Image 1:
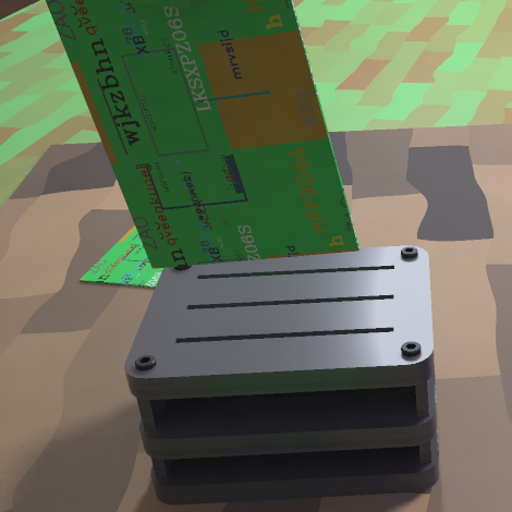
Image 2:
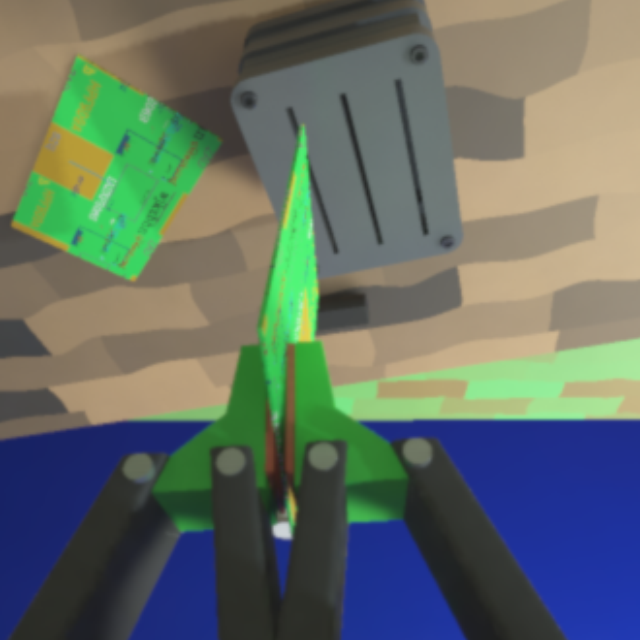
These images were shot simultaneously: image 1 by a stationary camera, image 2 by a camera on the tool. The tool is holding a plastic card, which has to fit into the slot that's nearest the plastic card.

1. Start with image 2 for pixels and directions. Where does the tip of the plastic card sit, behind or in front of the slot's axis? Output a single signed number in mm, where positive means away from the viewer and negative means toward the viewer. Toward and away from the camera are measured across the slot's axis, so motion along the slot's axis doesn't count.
-5

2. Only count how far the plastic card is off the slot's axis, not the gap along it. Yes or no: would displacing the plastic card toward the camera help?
No

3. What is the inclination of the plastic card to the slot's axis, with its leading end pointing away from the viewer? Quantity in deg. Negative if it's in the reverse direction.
8.4

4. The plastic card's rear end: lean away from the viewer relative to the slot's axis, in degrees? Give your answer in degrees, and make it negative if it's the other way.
-8.4

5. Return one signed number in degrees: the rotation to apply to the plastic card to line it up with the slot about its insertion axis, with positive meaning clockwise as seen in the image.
-11.6

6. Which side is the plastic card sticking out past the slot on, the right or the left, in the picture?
left

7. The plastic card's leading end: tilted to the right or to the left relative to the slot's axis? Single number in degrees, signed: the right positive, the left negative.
2.6

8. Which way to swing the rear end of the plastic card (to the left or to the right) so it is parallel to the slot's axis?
Right
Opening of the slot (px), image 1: (284, 335)
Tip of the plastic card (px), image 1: (253, 259)
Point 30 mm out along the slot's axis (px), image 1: (269, 230)
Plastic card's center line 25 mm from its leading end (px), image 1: (222, 166)
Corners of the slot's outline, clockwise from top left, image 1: (177, 338), (392, 327), (392, 331), (175, 343)
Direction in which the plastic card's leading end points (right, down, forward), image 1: [0.19, 0.84, 0.50]
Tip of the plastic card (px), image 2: (310, 217)
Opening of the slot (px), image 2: (315, 188)
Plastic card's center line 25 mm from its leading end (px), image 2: (303, 264)
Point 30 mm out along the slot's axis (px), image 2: (313, 248)
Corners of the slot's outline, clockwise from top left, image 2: (285, 109), (292, 107), (339, 252), (333, 253)
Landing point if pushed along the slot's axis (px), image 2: (311, 175)
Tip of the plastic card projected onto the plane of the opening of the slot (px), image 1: (265, 335)
